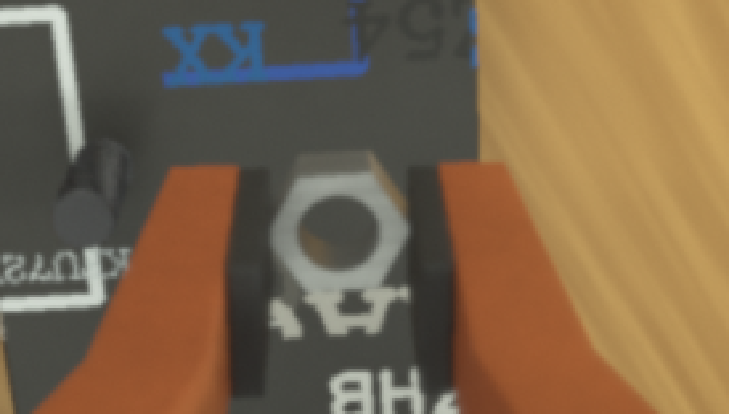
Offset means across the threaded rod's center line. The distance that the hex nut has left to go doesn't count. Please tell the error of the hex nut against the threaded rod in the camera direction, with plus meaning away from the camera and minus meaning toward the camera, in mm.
-11.7 mm
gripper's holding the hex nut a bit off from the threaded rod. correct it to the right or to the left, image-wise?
to the left
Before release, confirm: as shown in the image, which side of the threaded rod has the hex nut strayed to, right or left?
Right
